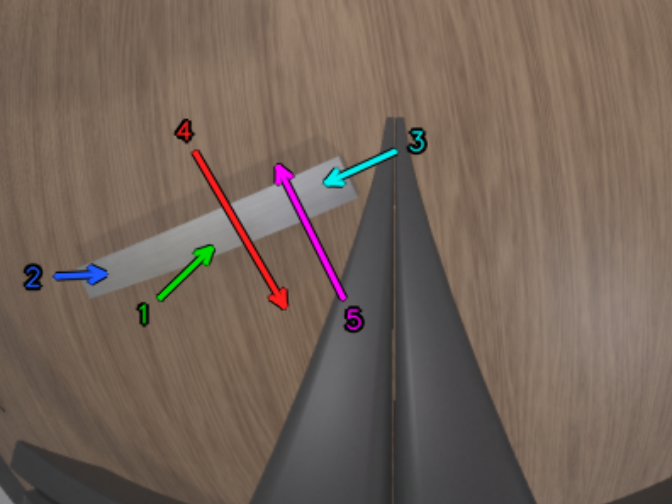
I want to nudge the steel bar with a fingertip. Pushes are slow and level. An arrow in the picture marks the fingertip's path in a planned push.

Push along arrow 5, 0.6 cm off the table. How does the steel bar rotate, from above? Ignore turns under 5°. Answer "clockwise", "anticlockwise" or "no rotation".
anticlockwise
